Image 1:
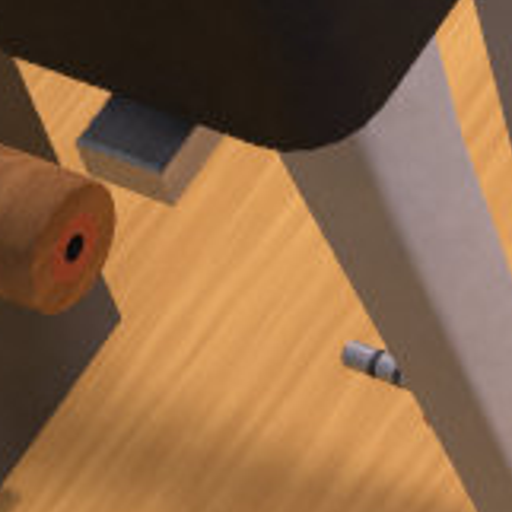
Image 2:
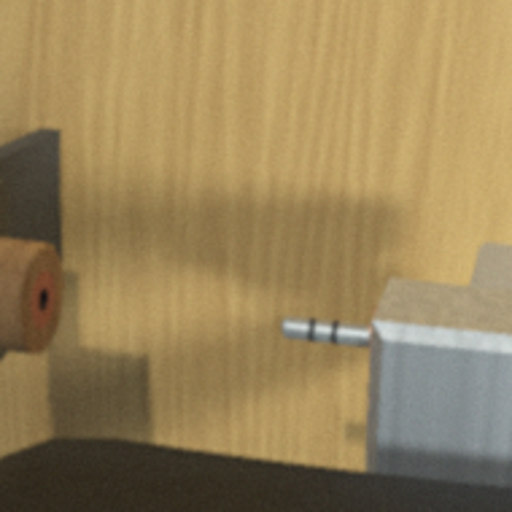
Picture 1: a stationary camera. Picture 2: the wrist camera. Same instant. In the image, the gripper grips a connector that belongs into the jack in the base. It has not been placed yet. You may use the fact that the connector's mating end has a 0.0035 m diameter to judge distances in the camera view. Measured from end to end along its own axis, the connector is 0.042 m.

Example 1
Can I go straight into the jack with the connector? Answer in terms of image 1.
No. Move the connector 0.6 mm towards the camera. Then slide it straight in.
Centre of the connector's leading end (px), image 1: x=346, y=351
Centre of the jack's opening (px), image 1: x=74, y=248
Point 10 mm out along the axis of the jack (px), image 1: x=140, y=273
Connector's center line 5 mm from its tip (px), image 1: x=381, y=365
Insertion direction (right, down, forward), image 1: [-0.90, -0.29, 0.33]
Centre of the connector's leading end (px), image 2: x=283, y=326
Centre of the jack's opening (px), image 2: x=43, y=299
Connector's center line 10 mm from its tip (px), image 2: x=347, y=333
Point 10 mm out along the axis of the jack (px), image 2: x=99, y=307
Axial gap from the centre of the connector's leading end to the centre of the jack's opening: 39.9 mm
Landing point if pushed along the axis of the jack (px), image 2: x=44, y=296
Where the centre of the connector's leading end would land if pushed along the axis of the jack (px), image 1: x=76, y=248
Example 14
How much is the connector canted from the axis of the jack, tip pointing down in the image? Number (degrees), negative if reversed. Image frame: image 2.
0.0
